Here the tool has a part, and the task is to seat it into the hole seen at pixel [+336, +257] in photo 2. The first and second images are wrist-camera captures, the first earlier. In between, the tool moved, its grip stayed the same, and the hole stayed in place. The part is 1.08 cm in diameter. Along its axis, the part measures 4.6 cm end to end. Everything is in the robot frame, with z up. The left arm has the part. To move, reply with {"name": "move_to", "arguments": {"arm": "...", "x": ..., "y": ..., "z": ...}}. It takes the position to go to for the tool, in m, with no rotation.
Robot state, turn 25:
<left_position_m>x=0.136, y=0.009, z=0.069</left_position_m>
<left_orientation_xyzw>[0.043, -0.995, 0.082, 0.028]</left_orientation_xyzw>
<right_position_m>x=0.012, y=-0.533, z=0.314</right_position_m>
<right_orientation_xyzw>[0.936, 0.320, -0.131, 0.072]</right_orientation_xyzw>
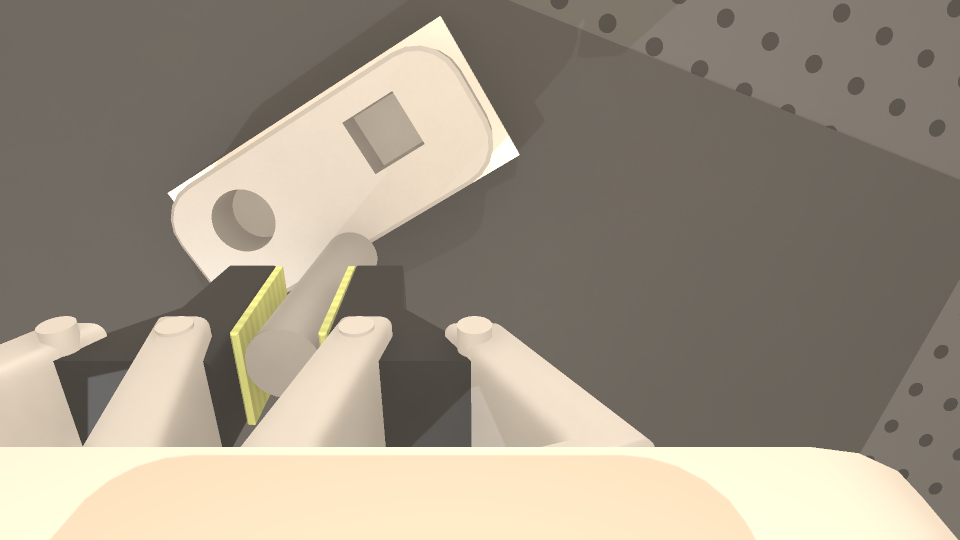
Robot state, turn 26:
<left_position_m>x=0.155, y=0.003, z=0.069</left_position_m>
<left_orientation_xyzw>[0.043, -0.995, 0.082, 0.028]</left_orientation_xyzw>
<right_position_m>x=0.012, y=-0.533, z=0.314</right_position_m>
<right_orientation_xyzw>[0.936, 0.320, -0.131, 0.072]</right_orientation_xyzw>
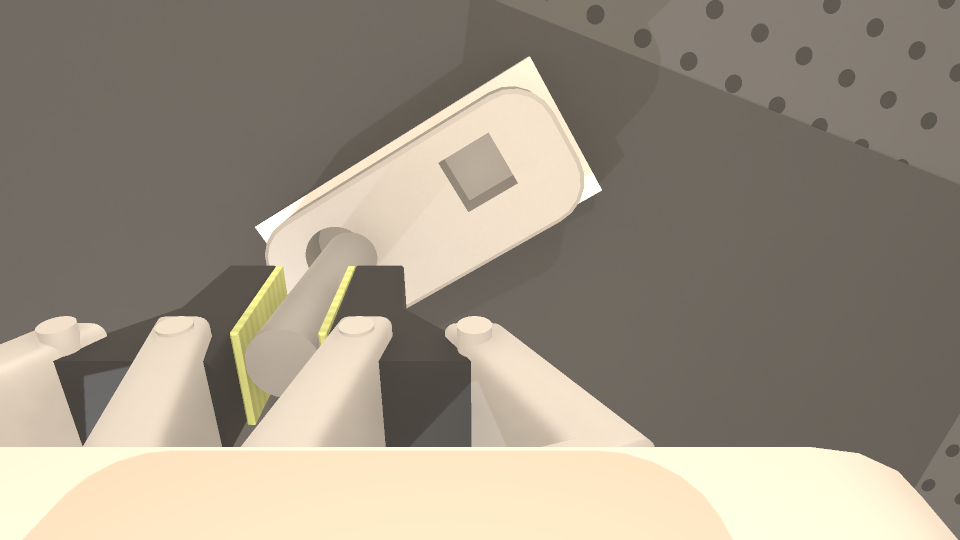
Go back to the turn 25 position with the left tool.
{"name": "move_to", "arguments": {"arm": "left", "x": 0.136, "y": 0.009, "z": 0.069}}
